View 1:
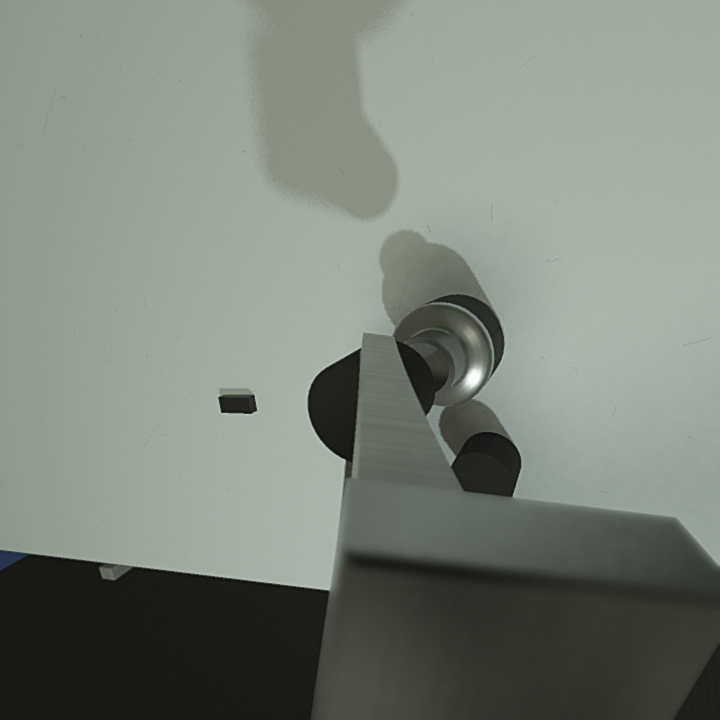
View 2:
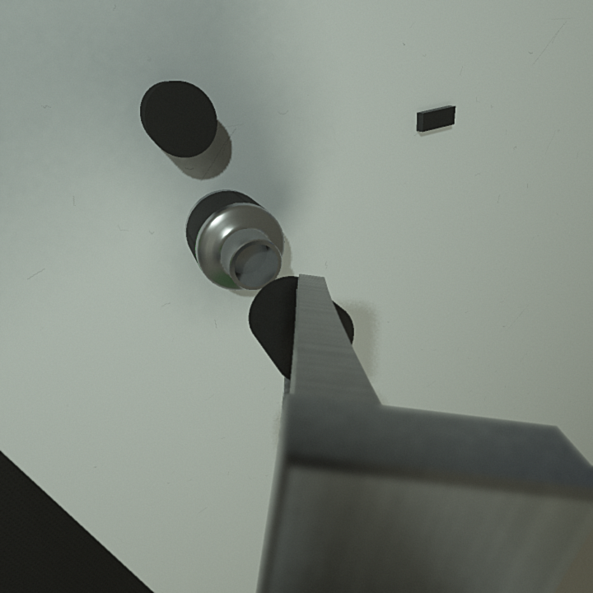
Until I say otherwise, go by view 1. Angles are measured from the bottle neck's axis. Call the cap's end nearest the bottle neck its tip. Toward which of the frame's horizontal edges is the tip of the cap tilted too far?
Toward the top edge
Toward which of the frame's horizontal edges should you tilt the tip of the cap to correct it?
Toward the bottom edge
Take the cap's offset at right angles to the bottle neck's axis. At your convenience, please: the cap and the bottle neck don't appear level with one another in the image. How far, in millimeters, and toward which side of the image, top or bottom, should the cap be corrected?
Toward the bottom, 5 mm
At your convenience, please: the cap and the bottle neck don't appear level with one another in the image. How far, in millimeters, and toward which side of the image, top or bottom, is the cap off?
Toward the top, 5 mm
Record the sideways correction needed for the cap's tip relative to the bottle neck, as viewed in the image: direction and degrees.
Left, 1.5°
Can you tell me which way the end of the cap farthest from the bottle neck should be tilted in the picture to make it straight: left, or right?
Right
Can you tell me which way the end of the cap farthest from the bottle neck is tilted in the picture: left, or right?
Left
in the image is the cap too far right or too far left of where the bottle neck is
too far right
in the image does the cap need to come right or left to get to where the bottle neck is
left
